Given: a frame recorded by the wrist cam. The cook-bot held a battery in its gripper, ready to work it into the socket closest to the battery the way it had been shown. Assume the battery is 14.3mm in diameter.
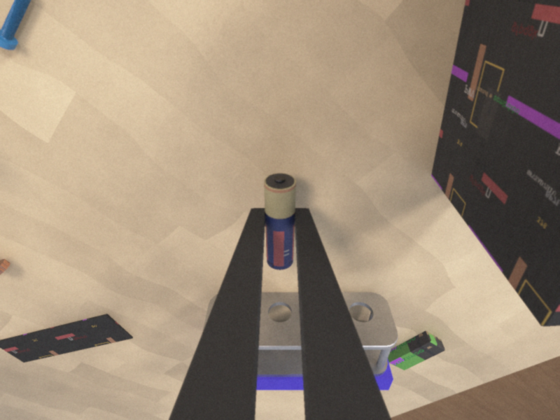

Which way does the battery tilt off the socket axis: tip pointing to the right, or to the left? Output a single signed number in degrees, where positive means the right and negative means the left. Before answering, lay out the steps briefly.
Tip at (280, 260)
50 mm back along its center line: (280, 180)
If it were straight, that would be at (279, 180)
The difference has a component of 0.0 px to the right
At about 2.26 px/mm, that's 0.0 / 2.26 = 0.0 mm
Its tail end leans asin(0.0 / 50) = 0° that way
=> 0
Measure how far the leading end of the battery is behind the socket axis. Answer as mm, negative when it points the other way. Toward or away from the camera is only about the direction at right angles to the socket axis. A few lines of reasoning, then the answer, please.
Tip at (280, 260), socket at (280, 311)
Gap along the axis ≈ 44.7 mm
Pushed straight in, it lands at (280, 311)
Its miss has a component of 0.0 px away from the viewer
Scale that way ≈ 1.38 px/mm
Offset = 0.0 / 1.38 = 0.0 mm
=> 0.0
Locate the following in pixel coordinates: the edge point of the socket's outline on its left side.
(268, 311)
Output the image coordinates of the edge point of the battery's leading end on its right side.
(293, 260)
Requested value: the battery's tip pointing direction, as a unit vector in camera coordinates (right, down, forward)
[0.00, 0.80, 0.60]
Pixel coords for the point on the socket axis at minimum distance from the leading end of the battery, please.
(280, 260)
